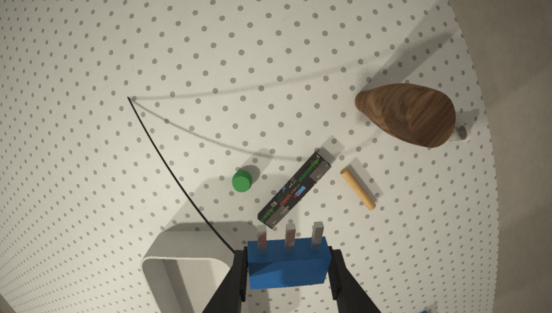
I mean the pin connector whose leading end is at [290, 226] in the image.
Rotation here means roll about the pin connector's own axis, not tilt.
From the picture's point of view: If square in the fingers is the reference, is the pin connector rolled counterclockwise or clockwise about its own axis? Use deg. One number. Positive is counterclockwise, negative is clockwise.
5
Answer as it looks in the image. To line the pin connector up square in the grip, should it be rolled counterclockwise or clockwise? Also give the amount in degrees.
5° clockwise
